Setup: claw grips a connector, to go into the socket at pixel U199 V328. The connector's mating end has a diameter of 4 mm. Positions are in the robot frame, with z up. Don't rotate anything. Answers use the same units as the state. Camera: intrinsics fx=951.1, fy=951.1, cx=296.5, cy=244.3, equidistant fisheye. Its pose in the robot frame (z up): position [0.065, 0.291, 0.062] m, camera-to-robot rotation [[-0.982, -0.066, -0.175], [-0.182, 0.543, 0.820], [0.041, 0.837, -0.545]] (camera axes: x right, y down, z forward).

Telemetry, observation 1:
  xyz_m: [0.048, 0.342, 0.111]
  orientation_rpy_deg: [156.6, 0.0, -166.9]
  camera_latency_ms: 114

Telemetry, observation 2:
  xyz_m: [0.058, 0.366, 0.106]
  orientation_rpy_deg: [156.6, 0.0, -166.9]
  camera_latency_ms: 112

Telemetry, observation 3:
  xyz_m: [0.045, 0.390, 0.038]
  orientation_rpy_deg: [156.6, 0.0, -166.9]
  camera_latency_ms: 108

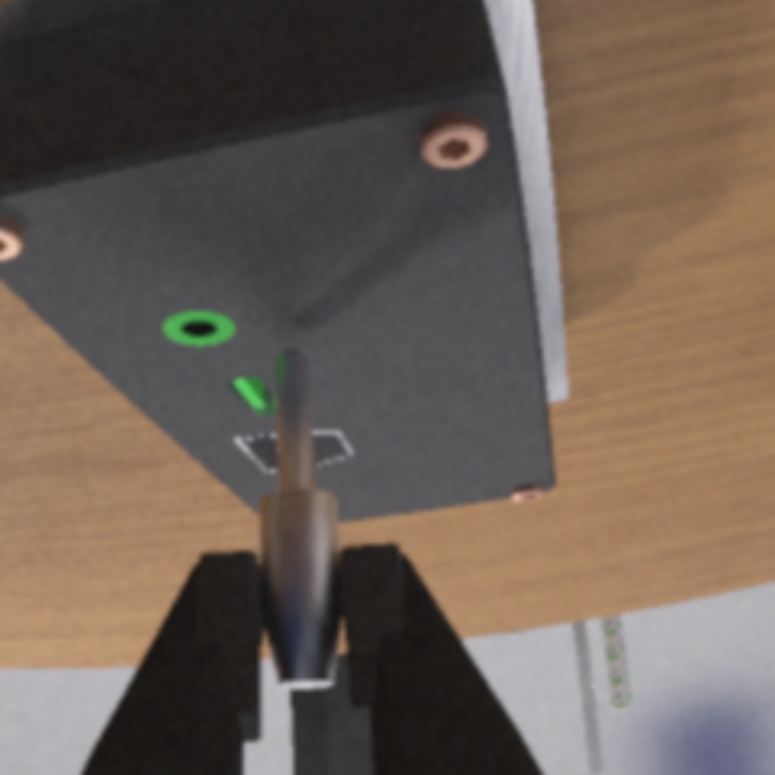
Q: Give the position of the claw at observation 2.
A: [0.058, 0.366, 0.106]
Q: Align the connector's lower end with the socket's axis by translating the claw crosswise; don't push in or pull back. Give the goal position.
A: [0.056, 0.389, 0.038]
